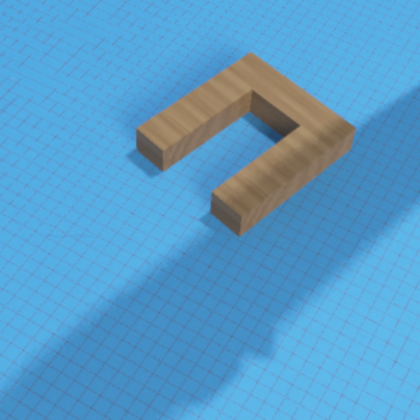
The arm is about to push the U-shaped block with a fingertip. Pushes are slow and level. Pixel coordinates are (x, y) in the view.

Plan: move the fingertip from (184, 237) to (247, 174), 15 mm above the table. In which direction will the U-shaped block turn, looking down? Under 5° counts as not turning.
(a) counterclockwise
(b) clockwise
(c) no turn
a
